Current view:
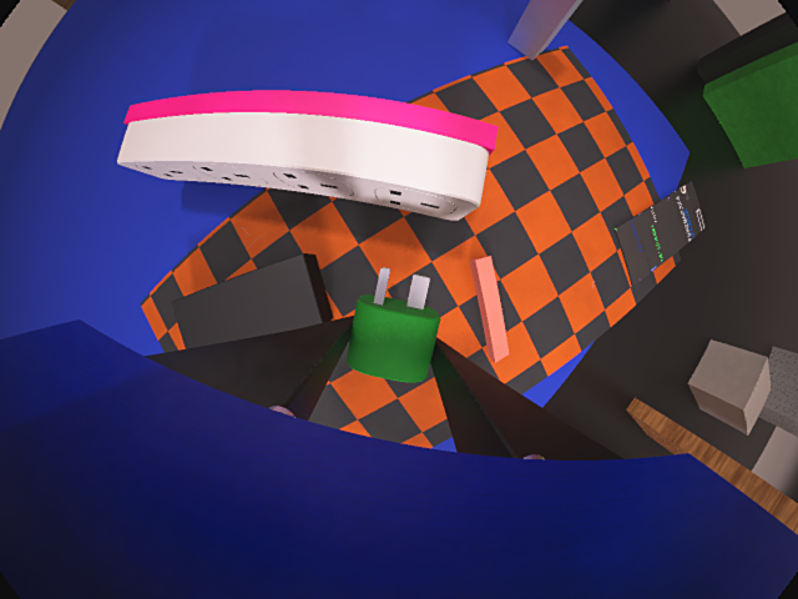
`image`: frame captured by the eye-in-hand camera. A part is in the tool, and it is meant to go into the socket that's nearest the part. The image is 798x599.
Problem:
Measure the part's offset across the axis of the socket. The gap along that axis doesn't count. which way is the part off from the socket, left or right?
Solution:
right
